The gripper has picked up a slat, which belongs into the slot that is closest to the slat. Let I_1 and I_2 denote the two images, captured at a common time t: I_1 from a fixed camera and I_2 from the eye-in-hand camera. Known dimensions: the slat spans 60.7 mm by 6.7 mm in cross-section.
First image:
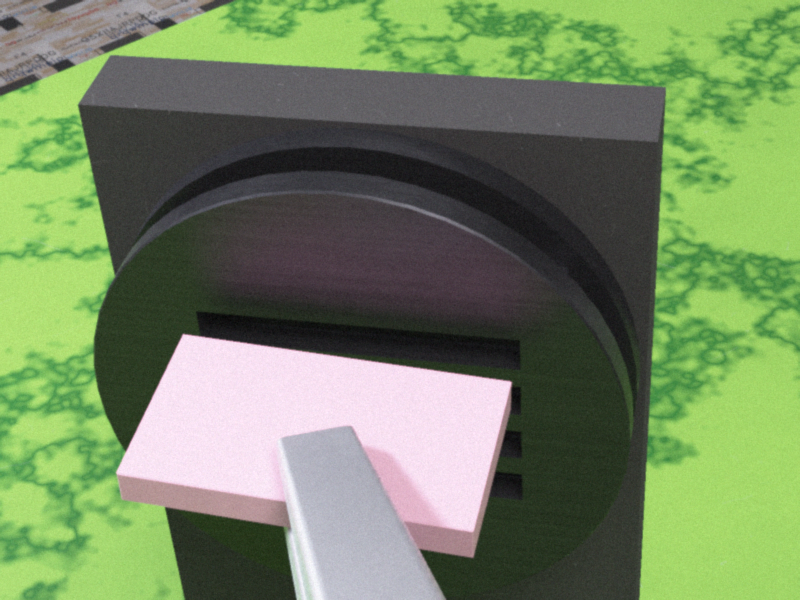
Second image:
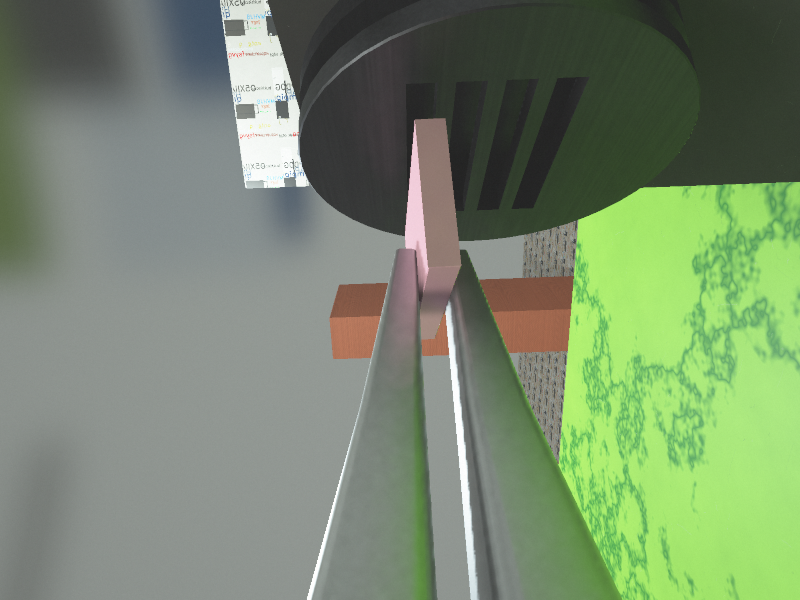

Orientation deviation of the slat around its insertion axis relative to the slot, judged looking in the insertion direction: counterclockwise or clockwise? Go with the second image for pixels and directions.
clockwise
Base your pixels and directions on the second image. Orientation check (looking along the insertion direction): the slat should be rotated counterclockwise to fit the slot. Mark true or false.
True
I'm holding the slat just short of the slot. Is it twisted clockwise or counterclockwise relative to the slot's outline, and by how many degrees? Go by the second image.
Clockwise, 3 degrees.
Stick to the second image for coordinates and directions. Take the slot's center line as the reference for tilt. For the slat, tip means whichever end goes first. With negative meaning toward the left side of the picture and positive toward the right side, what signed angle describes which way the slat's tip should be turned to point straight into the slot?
+2°
